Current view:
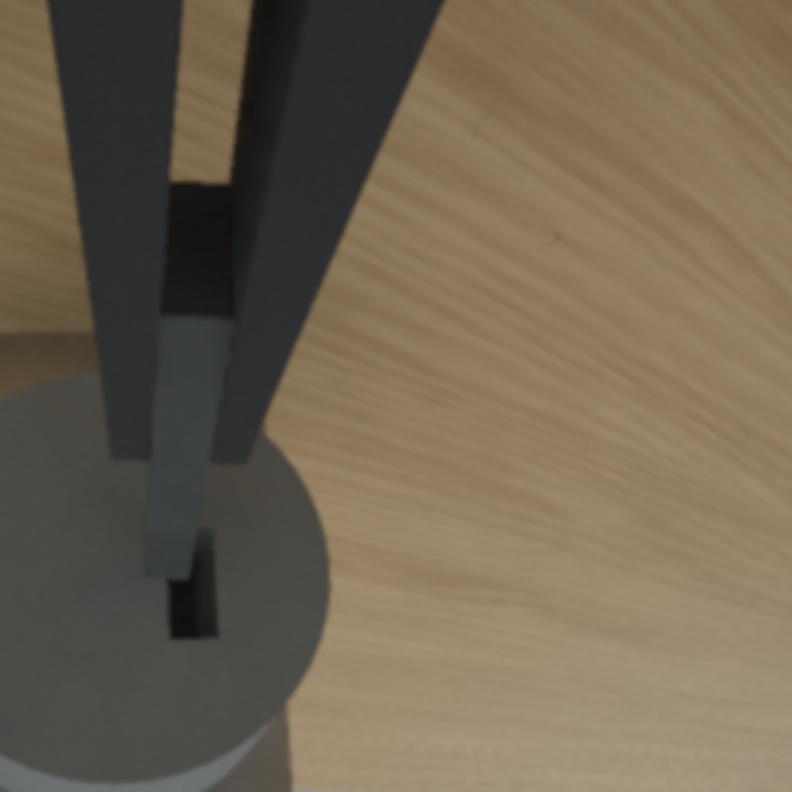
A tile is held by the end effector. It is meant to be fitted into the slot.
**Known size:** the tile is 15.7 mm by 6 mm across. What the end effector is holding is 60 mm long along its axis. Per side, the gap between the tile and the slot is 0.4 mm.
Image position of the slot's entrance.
(191, 582)
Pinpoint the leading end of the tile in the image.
(167, 526)
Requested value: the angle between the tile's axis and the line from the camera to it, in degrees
24°
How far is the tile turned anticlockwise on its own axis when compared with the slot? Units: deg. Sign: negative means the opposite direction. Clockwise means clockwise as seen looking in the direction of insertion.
-3
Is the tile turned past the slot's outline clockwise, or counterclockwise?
clockwise
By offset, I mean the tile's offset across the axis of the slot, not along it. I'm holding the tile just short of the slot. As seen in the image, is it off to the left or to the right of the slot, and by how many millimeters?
To the left, 5 mm
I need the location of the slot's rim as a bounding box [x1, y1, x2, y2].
[164, 527, 219, 639]
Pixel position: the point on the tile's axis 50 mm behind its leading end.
(190, 310)
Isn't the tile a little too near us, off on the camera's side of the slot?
No
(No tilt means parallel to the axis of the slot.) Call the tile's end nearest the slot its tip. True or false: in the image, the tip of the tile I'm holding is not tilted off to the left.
True
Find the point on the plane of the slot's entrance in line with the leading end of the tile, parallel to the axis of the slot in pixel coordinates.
(165, 533)
